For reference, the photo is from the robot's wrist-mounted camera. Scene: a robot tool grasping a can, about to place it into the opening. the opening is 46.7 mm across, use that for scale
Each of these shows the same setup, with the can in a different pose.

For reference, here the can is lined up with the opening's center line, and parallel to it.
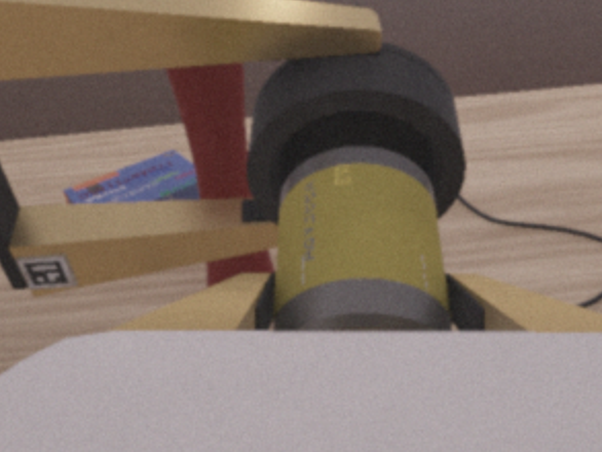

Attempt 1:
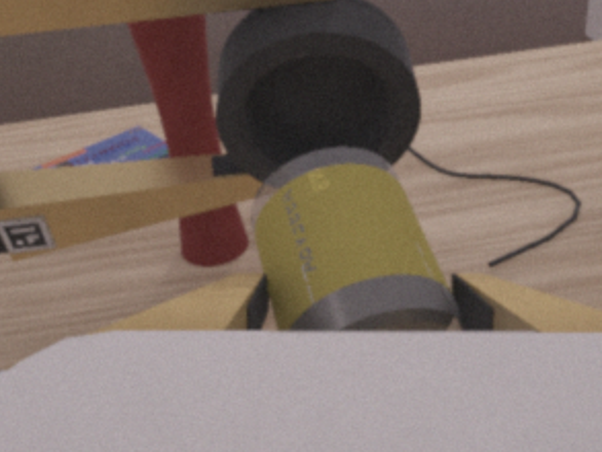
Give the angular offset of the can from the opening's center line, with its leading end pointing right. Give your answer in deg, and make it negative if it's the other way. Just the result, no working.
-10
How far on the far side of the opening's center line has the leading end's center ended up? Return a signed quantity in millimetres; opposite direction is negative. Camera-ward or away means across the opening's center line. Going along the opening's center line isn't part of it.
2.4
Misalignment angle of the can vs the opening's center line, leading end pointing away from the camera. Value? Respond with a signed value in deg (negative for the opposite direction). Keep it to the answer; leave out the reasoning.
-1
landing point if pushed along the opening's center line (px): (316, 127)

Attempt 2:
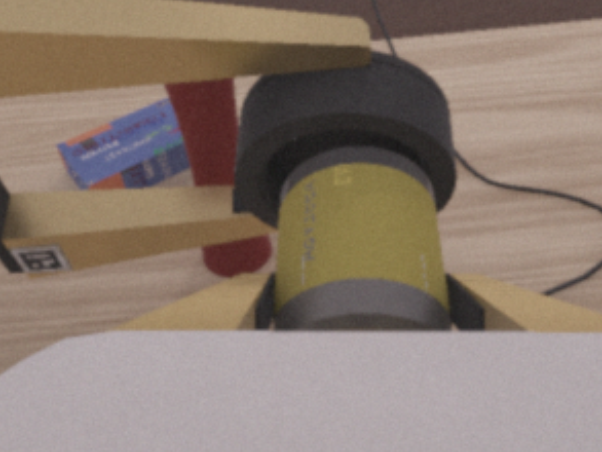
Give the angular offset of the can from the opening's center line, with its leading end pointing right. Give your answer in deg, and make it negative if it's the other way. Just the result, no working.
-1
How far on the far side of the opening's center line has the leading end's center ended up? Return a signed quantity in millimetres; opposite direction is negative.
-0.5
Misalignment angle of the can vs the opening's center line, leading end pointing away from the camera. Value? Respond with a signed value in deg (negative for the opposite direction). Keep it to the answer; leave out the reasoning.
10
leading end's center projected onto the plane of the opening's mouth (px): (356, 185)

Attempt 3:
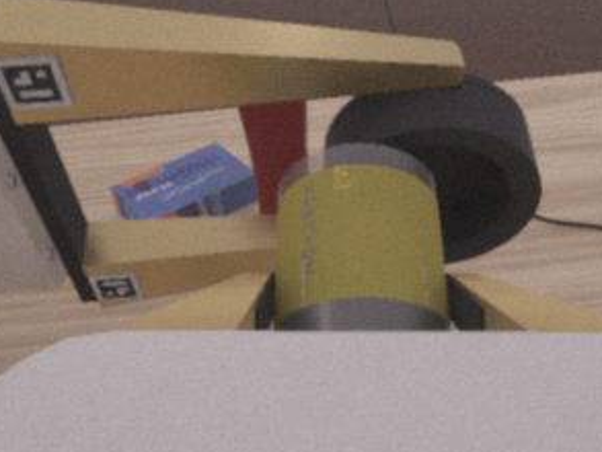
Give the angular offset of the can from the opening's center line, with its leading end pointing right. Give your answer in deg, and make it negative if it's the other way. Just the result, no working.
0
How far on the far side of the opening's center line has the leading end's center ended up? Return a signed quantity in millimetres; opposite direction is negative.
-15.6
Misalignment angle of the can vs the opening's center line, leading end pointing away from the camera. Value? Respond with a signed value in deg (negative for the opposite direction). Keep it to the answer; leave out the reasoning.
-5
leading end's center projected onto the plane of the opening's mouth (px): (356, 176)

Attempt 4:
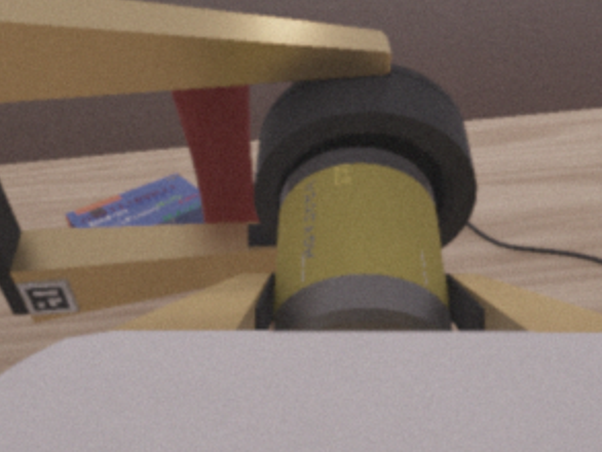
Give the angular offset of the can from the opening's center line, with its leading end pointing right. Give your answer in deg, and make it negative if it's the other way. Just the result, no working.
0
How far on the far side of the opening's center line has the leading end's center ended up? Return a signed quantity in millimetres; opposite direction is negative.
-0.9
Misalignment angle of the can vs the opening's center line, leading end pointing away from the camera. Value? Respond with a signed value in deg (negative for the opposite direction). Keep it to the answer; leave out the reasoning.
0
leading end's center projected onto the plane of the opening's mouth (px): (356, 199)
